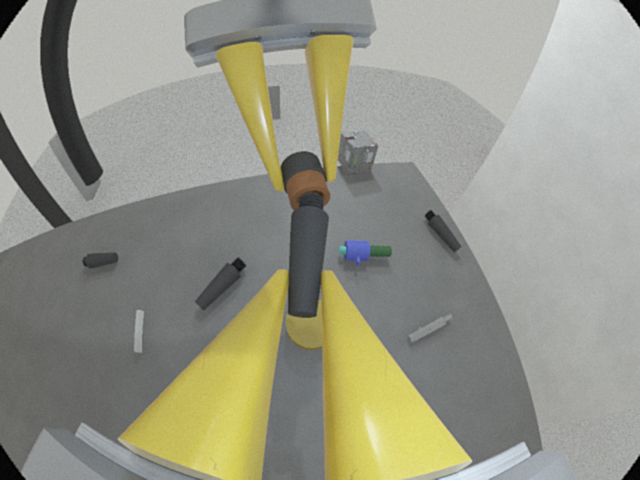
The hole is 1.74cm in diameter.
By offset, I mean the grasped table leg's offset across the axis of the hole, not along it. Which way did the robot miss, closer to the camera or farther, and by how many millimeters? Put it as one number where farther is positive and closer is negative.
-4 mm
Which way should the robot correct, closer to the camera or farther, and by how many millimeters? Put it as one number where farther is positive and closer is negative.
+4 mm
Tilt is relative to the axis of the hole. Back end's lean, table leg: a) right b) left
b
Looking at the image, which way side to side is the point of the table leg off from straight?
Right
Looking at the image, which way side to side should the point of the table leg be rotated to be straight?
Left
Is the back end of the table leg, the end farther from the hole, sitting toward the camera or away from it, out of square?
Toward the camera
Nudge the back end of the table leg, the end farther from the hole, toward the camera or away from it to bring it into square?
Away from it
